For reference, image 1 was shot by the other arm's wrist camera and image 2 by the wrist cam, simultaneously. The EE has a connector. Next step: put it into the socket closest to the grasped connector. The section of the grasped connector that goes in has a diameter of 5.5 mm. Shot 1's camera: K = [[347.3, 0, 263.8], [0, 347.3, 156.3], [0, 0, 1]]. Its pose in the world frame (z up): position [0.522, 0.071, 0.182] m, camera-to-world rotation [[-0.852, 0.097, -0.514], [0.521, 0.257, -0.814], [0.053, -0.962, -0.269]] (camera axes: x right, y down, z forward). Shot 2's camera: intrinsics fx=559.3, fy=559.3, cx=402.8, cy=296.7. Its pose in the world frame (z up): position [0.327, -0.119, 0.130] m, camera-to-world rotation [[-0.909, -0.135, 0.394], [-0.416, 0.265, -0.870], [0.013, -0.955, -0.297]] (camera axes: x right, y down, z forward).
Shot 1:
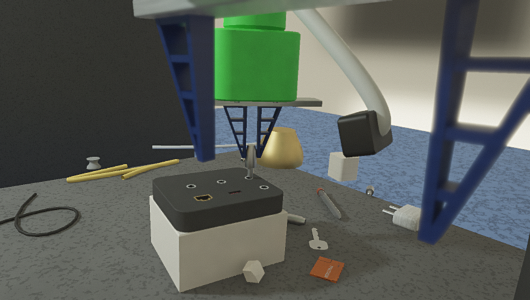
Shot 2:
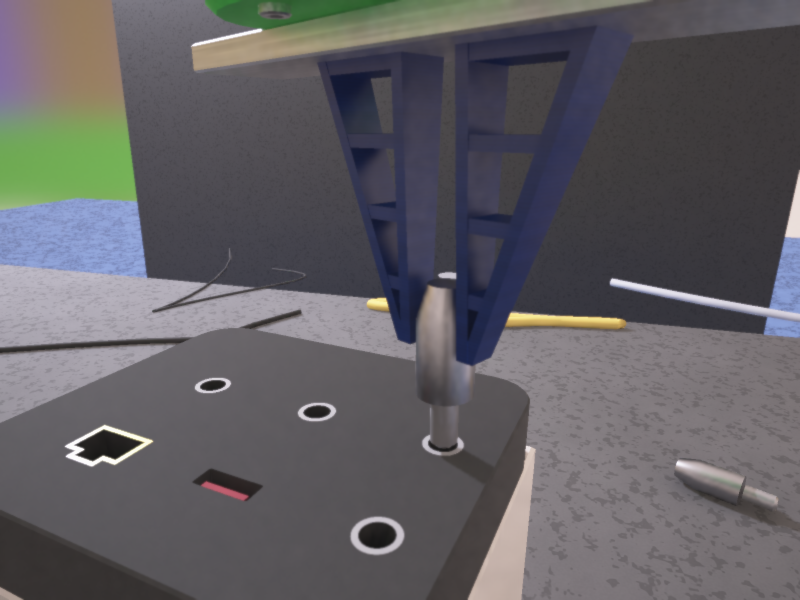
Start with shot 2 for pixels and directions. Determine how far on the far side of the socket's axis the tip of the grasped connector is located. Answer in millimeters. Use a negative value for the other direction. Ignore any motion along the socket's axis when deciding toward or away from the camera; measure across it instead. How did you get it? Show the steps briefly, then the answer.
Shot 2: tip at (443, 443), socket at (442, 443)
Shot 1: tip at (250, 177), socket at (248, 177)
Let g be the gap along the axis, d the offset away from shot 2's camera, and s the offset to the right in shot 2
s ≈ 0.1 mm
In shot 2 it looks 0.2 mm out along the axis: 0.85 g + 0.53 d = 0.2
In shot 1 it looks 1.4 mm across the axis (right is positive): -0.76 d + 0.65 s = 1.4
Solving: g = 1.3 mm, d = -1.8 mm
Answer: -1.8
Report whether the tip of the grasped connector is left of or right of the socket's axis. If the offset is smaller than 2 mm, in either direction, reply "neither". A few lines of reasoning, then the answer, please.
Tip at (443, 443), socket at (442, 443)
Gap along the axis ≈ 1.3 mm
Pushed straight in, it lands at (443, 448)
Its miss has a component of 0.7 px right
Scale that way ≈ 5.02 px/mm
Offset = 0.7 / 5.02 = 0.1 mm
Answer: neither
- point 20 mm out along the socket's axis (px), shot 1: (249, 158)
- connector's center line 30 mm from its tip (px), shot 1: (251, 147)
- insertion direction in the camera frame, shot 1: [-0.05, 0.96, 0.27]
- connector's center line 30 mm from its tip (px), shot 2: (447, 297)
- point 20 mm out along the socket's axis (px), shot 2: (446, 352)
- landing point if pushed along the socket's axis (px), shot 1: (250, 178)
